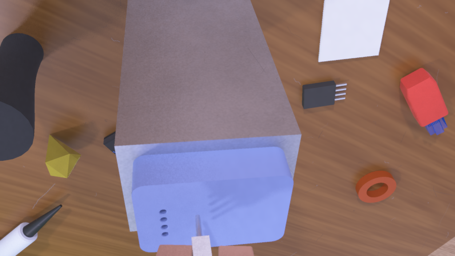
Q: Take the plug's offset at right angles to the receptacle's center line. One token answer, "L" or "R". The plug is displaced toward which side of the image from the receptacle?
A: R
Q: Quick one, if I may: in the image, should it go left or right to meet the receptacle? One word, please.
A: left
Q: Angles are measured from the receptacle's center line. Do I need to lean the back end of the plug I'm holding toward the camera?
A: No.
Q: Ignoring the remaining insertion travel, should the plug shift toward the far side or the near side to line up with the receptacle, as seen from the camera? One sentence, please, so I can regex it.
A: It should shift toward the far side.
